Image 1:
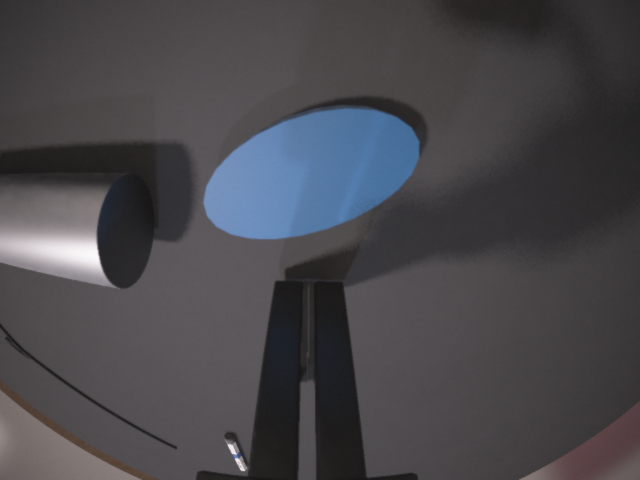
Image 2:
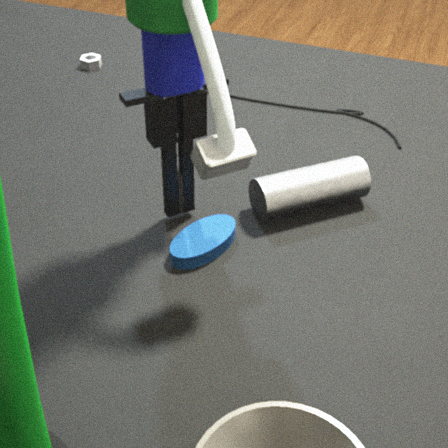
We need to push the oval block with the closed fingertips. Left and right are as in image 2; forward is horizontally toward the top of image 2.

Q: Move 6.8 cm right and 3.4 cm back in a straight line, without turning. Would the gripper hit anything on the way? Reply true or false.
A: true
